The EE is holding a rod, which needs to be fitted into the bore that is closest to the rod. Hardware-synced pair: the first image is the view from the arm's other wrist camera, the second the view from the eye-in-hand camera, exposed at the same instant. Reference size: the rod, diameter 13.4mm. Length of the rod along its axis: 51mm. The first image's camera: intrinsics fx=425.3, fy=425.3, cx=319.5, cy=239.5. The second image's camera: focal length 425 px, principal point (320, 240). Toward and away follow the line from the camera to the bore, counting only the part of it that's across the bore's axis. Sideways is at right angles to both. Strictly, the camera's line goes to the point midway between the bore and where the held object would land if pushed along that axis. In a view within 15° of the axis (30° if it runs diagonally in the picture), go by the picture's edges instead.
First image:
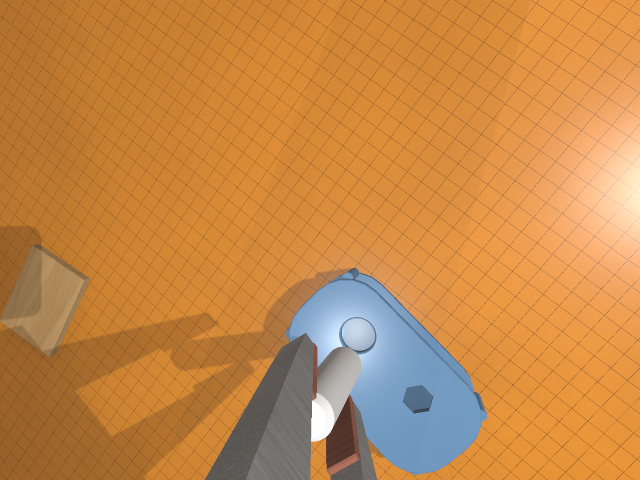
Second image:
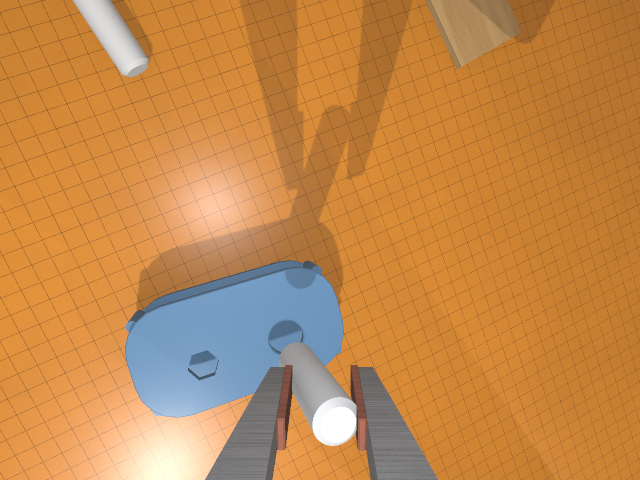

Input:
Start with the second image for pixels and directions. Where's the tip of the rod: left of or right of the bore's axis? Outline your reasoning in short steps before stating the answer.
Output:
Tip at (295, 358), bore at (286, 337)
Gap along the axis ≈ 30.8 mm
Pushed straight in, it lands at (282, 334)
Its miss has a component of 2.0 px left
Scale that way ≈ 2.27 px/mm
Offset = 2.0 / 2.27 = 0.9 mm
Answer: Left

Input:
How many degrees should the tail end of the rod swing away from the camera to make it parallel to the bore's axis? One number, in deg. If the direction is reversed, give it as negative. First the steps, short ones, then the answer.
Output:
Tip at (295, 358)
50 mm back along its center line: (337, 423)
If it were straight, that would be at (330, 423)
The difference has a component of 3.8 px away from the camera
At about 3.45 px/mm, that's 3.8 / 3.45 = 1.1 mm
Its tail end leans asin(1.1 / 50) = 1° that way, so its tip points towards the camera
Answer: -1

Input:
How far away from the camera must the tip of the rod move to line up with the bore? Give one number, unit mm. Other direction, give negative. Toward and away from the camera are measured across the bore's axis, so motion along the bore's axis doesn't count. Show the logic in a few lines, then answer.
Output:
The second image: tip at (295, 358), bore at (286, 337)
The first image: tip at (344, 363), bore at (357, 335)
Let g be the gap along the axis, d the offset away from the second image's camera, and s the offset to the right in the second image
s ≈ -0.9 mm
In the second image it looks 8.3 mm out along the axis: 0.34 g + 0.94 d + 0.01 s = 8.3
In the first image it looks 11.3 mm out along the axis: 0.3 g - 0.95 d - 0.08 s = 11.3
Solving: g = 30.5 mm, d = -2.2 mm
Answer: 2.2

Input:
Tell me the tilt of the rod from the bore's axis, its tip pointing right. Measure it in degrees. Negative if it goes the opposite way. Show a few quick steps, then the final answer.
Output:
Tip at (295, 358)
50 mm back along its center line: (337, 423)
If it were straight, that would be at (330, 423)
The difference has a component of 6.8 px right
At about 3.85 px/mm, that's 6.8 / 3.85 = 1.8 mm
Its tail end leans asin(1.8 / 50) = 2° that way, so its tip points left
Answer: -2

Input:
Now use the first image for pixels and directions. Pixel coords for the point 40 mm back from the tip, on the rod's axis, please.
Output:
(318, 403)

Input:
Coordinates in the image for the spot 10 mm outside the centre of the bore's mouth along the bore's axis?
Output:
(354, 341)

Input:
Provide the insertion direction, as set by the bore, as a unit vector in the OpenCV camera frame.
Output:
[0.23, -0.04, 0.97]

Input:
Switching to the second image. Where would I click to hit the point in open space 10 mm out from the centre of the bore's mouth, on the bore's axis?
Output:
(290, 344)

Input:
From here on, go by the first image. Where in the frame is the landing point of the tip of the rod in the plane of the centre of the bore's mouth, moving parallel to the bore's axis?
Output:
(356, 340)

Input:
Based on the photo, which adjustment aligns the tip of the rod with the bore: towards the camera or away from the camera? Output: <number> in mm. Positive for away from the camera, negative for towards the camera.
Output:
-2.3

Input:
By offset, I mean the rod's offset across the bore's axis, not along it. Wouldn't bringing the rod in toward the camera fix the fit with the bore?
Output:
Yes
